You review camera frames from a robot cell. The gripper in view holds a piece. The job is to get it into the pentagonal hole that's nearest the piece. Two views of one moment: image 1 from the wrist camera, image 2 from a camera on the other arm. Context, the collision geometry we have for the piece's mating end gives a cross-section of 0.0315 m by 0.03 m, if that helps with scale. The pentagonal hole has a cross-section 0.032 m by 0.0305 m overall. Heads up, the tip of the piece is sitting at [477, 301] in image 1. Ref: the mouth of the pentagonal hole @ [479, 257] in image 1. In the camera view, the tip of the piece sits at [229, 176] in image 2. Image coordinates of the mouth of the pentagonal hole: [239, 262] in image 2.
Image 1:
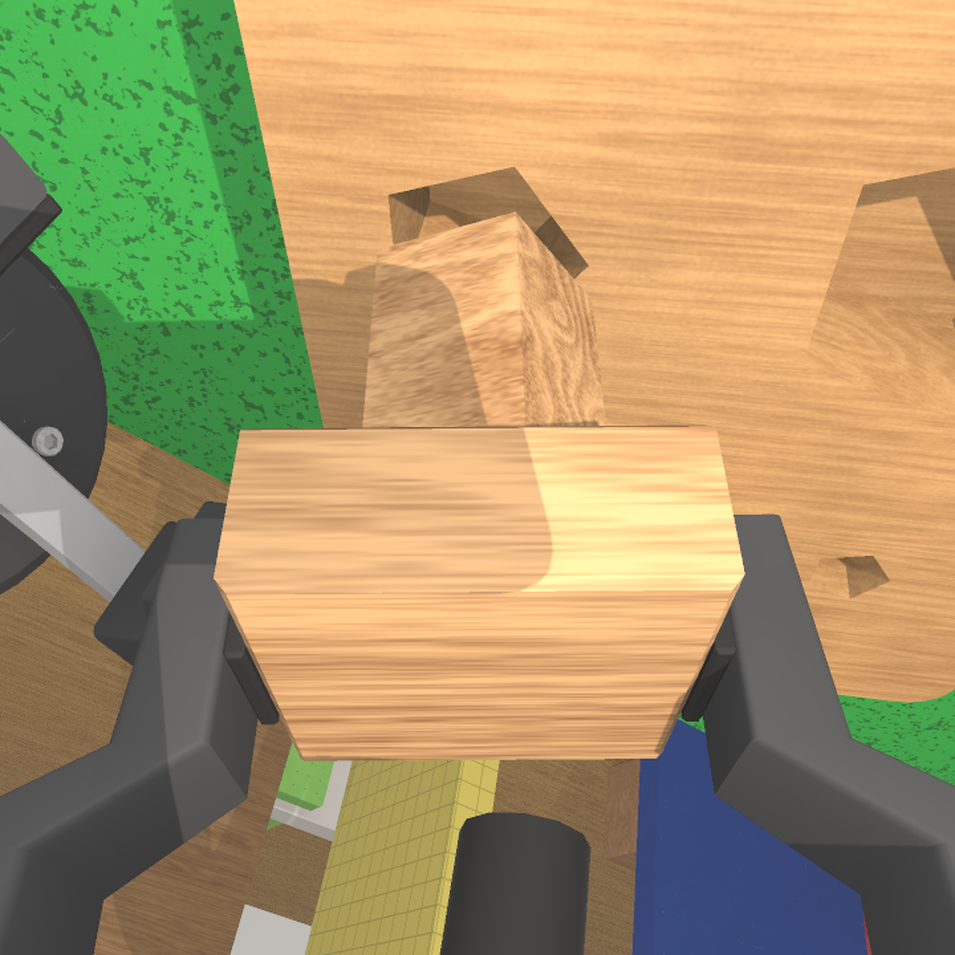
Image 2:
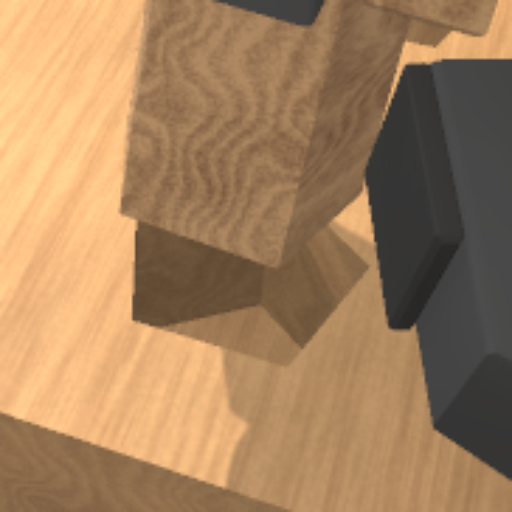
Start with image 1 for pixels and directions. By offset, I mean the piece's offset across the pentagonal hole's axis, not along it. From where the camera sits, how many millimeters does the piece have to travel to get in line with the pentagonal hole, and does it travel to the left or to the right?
1.1 mm, to the left

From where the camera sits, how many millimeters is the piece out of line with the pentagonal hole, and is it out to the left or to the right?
1.1 mm, to the right

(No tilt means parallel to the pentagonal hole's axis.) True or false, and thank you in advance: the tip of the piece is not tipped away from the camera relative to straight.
True

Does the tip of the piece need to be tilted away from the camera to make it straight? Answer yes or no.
yes

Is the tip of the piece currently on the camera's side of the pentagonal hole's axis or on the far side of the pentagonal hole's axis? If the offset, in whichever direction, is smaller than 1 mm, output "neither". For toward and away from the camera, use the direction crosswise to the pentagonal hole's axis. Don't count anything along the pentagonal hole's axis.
camera's side

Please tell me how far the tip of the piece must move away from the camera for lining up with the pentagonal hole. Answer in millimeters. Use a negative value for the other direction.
2.7
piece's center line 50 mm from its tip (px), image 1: [479, 614]
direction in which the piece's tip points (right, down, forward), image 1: [-0.01, -0.82, 0.58]
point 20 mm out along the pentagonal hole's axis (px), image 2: [247, 151]
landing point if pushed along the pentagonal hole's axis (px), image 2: [225, 248]
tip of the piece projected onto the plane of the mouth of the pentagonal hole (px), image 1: [490, 244]
